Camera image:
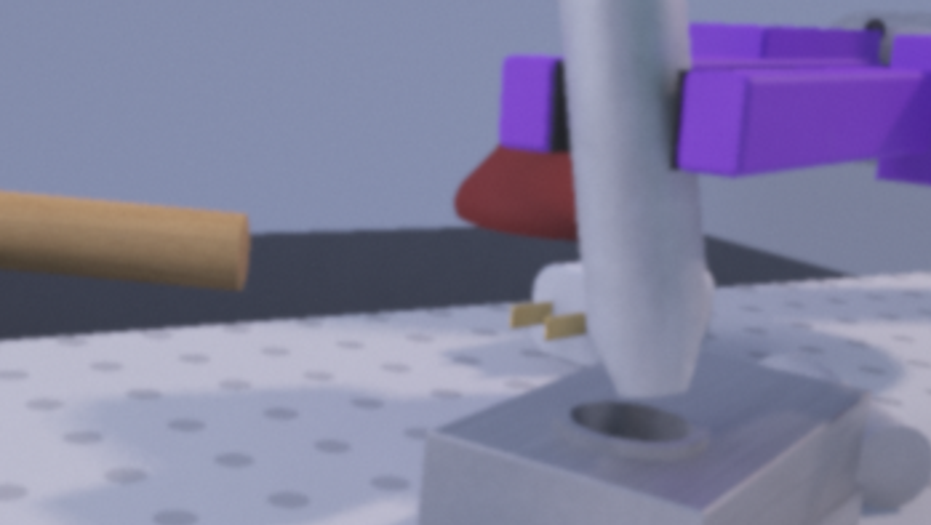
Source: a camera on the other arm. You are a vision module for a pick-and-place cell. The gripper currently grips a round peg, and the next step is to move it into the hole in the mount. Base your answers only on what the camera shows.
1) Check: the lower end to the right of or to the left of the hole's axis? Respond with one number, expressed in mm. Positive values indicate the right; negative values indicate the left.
2.7
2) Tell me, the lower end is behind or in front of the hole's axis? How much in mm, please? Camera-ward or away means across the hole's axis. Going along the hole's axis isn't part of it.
in front, 9.2 mm
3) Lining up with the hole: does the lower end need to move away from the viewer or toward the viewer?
away
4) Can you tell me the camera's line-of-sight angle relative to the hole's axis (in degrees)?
73°
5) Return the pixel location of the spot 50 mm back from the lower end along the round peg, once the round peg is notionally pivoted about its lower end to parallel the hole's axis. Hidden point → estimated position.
(700, 60)
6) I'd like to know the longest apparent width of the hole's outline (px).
126 px
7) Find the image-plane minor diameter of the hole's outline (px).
37 px
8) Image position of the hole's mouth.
(631, 421)
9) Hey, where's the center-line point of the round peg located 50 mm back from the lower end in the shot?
(627, 62)
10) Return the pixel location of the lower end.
(653, 391)
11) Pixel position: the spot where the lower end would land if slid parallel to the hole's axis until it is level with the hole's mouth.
(646, 440)
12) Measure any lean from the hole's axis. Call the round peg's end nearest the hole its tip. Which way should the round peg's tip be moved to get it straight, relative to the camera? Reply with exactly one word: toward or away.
away
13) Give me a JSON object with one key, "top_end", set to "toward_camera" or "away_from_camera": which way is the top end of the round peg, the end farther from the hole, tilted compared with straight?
{"top_end": "away_from_camera"}
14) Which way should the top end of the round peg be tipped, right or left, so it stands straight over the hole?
It should be tipped right.
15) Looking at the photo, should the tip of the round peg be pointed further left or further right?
It should be pointed further left.
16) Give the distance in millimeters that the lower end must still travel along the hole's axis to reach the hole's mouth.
8.1 mm
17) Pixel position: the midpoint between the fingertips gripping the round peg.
(612, 113)
